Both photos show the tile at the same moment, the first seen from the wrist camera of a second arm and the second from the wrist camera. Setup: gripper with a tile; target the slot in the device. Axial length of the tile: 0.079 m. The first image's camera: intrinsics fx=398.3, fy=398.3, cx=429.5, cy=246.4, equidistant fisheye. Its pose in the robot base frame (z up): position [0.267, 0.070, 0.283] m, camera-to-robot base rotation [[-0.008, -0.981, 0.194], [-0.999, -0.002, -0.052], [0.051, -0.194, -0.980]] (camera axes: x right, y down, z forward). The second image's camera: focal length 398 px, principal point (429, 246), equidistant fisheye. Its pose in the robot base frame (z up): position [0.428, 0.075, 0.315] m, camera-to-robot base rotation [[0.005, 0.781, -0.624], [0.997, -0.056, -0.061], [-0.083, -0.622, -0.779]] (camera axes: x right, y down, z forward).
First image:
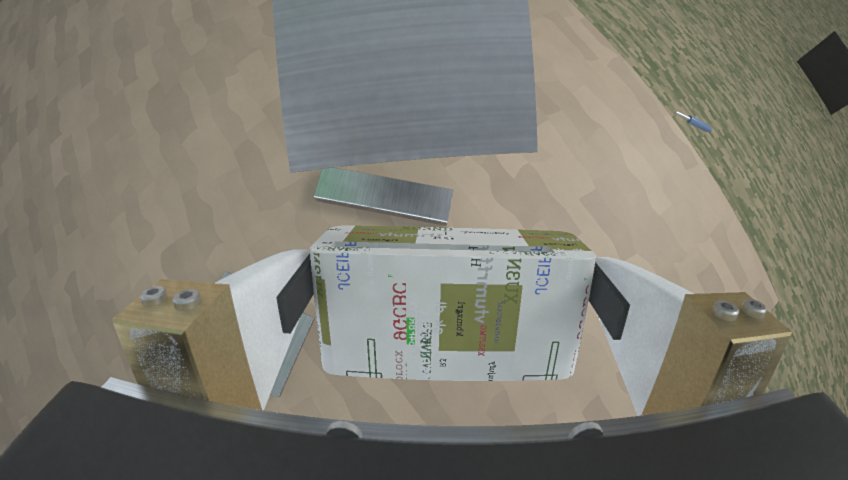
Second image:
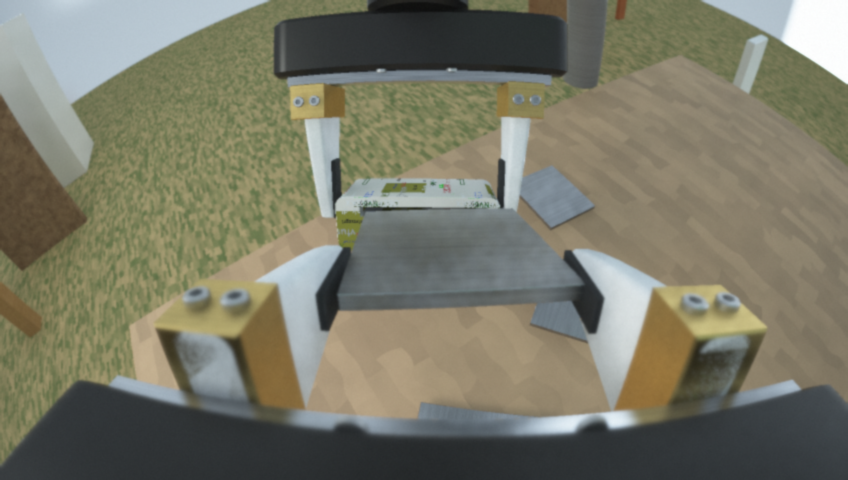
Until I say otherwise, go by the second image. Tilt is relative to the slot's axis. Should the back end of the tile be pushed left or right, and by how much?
Left, 5°
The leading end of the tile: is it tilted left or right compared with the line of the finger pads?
Left
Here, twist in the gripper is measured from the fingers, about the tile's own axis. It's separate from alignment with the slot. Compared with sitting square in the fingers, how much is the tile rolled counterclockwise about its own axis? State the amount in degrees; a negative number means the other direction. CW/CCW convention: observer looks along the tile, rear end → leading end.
1
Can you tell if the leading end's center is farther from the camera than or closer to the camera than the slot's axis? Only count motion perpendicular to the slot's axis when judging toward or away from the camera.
Closer
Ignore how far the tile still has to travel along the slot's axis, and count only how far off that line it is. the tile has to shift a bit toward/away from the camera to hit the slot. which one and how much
away, 7.9 mm
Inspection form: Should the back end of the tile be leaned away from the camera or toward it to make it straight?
The back end should be leaned 3° away from the camera.
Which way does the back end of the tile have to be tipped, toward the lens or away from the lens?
Away from the lens
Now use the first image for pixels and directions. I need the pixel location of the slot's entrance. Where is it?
(443, 246)
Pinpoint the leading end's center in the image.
(411, 159)
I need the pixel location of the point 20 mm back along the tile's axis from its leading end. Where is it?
(404, 82)
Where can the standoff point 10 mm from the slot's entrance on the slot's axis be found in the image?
(444, 213)
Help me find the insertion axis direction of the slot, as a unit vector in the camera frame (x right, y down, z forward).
[-0.02, 0.95, 0.31]
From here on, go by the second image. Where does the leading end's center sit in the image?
(440, 214)
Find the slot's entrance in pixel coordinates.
(423, 212)
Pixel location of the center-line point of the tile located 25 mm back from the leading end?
(445, 232)
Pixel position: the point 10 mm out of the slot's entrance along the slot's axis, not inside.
(422, 218)
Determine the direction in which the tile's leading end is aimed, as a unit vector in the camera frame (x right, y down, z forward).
[-0.06, -0.34, 0.94]
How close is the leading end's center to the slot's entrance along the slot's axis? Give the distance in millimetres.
25.8 mm
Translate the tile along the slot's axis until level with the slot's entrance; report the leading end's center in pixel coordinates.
(440, 198)
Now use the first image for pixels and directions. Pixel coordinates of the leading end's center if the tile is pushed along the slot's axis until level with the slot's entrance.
(411, 253)
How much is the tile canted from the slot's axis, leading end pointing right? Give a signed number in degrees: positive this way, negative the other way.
6
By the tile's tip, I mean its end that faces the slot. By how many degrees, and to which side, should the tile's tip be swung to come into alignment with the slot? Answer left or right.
6 degrees, left
